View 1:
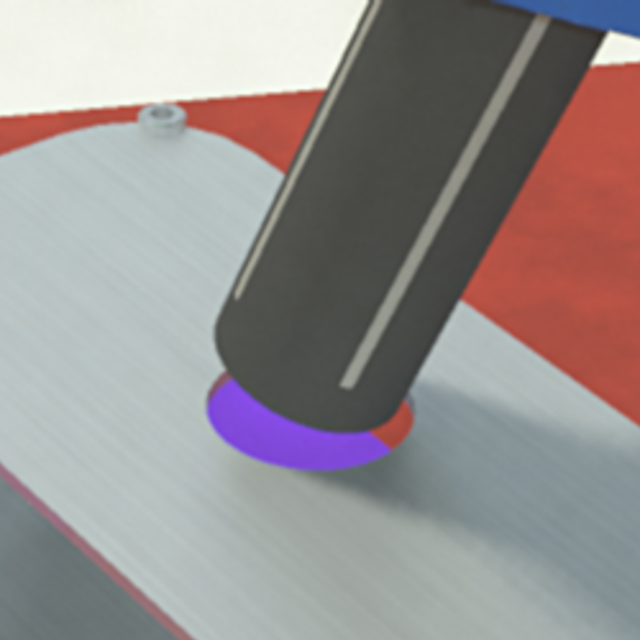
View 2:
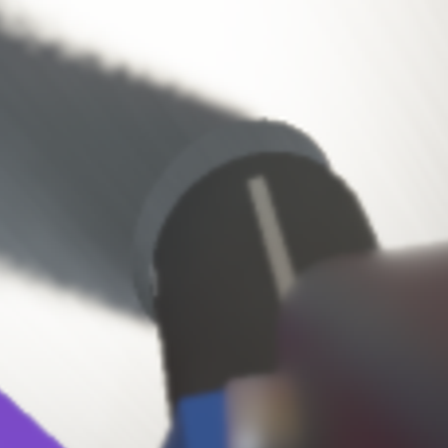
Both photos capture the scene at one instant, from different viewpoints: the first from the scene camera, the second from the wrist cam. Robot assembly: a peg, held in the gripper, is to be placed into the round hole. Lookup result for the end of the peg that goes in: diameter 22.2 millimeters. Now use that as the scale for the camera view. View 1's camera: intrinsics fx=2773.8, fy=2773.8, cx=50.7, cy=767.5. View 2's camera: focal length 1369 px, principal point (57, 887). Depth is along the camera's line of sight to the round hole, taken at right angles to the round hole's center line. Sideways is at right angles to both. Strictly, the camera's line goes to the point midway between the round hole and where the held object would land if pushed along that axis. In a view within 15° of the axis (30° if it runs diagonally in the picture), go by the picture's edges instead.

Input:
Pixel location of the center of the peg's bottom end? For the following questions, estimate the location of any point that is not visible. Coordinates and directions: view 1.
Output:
(308, 361)

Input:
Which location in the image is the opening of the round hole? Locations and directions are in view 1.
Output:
(310, 407)

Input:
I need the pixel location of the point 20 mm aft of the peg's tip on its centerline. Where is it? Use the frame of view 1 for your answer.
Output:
(382, 220)

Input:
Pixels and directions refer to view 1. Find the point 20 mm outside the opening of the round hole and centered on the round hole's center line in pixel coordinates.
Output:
(320, 250)

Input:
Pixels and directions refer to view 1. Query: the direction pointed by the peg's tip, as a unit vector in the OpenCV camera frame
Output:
[-0.31, 0.63, 0.71]

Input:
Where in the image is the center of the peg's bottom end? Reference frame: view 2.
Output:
(261, 270)

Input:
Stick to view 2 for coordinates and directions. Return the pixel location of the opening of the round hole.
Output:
(236, 239)

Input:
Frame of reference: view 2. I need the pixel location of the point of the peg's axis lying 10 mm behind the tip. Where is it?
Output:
(273, 312)

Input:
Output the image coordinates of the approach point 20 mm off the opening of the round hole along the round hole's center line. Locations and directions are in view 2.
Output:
(325, 329)

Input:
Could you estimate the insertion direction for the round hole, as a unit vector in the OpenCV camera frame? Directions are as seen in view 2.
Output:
[-0.34, -0.71, 0.61]

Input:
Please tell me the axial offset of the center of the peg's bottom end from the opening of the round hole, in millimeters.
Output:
5.3

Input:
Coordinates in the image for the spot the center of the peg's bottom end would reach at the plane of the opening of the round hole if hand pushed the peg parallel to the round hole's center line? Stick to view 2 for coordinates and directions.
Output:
(239, 247)

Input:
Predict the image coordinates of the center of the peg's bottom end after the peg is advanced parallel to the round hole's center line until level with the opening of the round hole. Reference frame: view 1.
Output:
(306, 401)

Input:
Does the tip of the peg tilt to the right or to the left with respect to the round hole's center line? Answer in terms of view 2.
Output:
Right

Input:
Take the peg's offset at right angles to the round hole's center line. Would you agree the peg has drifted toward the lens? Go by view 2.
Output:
No

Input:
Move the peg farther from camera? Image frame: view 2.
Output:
No

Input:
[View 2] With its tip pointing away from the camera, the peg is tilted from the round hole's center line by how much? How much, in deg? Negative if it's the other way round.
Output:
16

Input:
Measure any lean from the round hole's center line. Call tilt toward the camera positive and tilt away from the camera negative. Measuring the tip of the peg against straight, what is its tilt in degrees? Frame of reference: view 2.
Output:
-16°

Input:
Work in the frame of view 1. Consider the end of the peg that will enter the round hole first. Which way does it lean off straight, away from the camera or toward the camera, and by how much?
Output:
Away from the camera, 4°

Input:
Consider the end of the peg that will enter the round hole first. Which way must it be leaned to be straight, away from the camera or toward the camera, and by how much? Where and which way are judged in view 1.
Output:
Toward the camera, 4°
